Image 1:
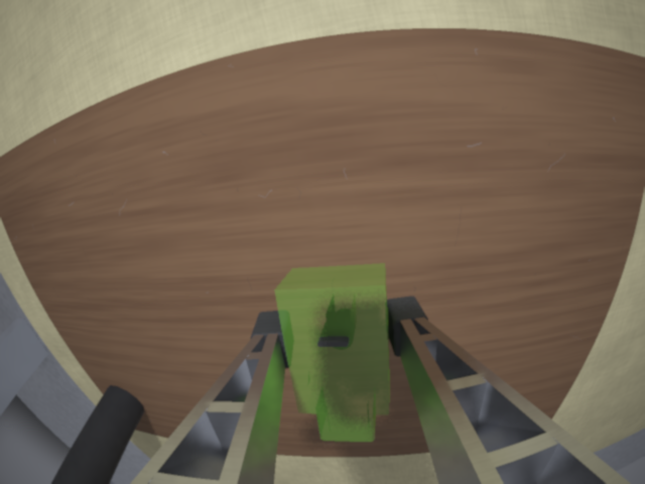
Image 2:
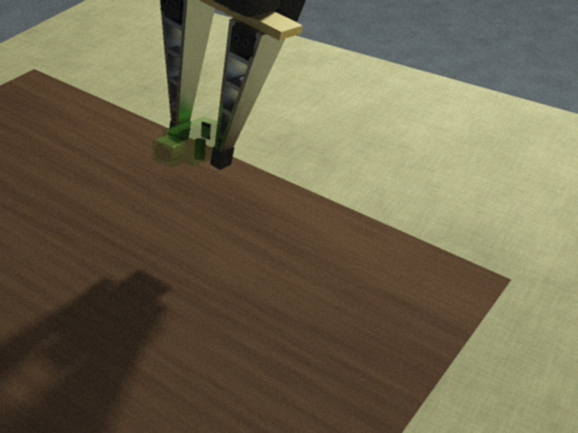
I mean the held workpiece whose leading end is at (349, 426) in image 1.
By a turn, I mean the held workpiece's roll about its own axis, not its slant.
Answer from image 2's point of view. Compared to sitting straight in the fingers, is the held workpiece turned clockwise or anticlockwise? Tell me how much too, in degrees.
10° anticlockwise
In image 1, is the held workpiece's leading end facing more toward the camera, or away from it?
away
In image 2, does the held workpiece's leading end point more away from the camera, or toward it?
toward
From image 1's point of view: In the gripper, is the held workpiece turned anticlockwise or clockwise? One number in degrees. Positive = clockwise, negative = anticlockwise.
10
